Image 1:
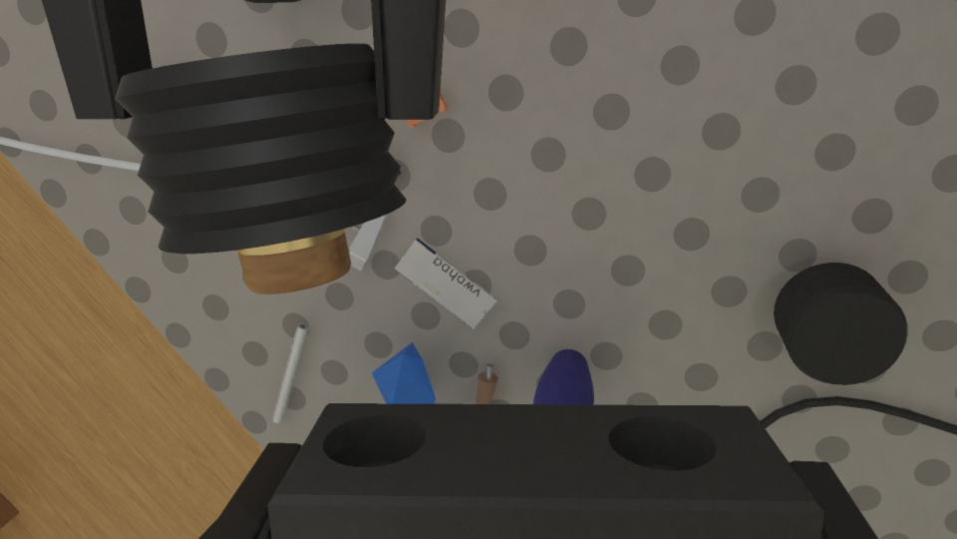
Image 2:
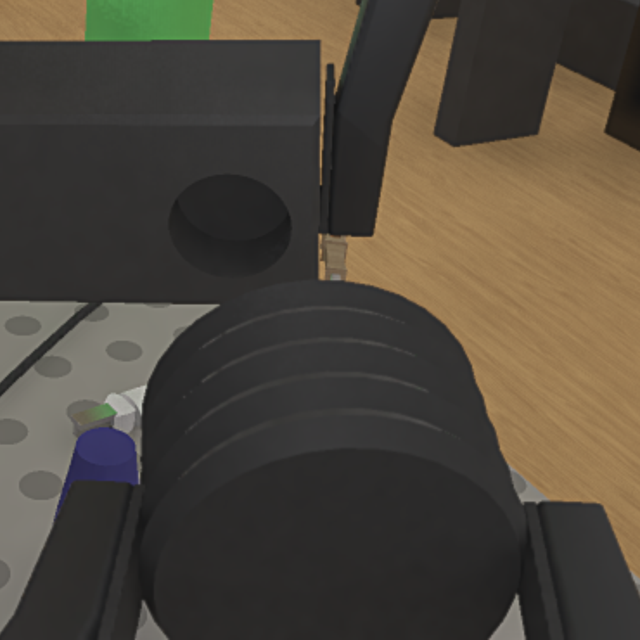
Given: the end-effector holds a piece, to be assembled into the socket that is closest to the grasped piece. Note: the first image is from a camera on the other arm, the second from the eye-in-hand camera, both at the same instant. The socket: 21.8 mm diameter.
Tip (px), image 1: (300,277)
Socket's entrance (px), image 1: (374,439)
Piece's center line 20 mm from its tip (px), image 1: (278,179)
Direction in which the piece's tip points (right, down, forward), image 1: [0.14, 0.95, 0.28]
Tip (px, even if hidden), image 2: (300,364)
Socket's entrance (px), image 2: (229,227)
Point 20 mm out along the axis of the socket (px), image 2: (221,294)
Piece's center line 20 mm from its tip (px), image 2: (316,457)
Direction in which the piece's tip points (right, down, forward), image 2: [-0.04, -0.50, 0.87]
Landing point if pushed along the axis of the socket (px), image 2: (304,233)
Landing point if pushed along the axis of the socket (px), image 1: (316,436)
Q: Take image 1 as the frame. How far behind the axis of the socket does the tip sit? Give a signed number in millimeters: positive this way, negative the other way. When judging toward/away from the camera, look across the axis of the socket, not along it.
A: +5
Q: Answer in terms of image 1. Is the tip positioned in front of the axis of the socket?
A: No
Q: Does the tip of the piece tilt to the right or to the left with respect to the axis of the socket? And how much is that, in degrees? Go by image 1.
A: 7° right
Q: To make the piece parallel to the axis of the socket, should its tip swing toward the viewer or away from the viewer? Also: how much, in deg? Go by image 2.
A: 1° toward
